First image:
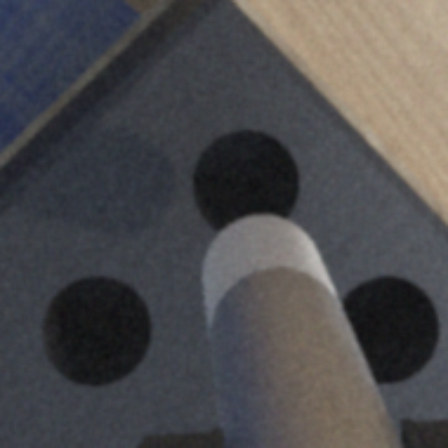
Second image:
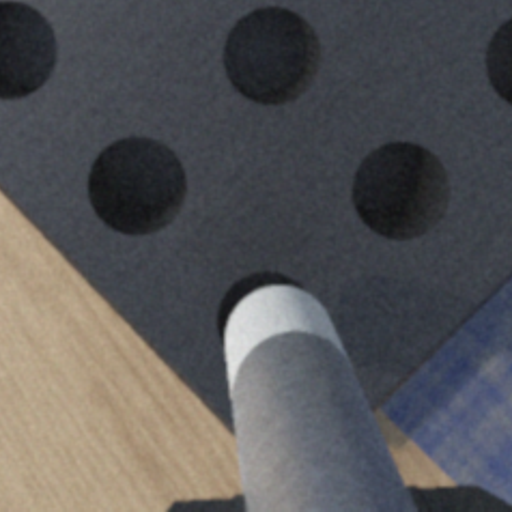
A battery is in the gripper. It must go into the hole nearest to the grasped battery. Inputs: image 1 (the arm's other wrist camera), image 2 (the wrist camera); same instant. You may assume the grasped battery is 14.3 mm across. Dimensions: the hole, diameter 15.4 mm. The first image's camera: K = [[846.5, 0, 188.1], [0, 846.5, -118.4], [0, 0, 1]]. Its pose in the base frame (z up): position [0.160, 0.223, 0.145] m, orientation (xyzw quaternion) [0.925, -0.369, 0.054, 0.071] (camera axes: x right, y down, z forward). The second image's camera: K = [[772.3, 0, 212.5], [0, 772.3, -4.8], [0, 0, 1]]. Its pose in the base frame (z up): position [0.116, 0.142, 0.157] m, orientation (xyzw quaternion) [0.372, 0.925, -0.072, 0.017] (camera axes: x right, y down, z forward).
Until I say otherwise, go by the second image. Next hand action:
Move the battery 1.2 mm left and 4.6 mm to the far side. Then push it straight in.
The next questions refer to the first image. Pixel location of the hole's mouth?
(246, 184)
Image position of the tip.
(261, 273)
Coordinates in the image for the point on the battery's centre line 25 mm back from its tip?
(294, 396)
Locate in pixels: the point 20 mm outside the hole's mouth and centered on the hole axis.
(266, 242)
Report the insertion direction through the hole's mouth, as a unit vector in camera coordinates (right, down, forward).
[-0.05, 0.01, 1.00]
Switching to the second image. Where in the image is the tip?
(279, 338)
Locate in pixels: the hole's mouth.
(266, 321)
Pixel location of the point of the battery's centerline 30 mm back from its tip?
(317, 476)
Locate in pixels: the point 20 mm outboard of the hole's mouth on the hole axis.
(279, 384)
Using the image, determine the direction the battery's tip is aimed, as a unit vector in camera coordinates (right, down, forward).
[-0.03, 0.01, 1.00]
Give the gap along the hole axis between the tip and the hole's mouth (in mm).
17.5 mm
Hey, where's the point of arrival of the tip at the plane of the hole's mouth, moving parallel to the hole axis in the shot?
(267, 290)
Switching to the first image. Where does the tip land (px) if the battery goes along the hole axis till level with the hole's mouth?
(244, 218)
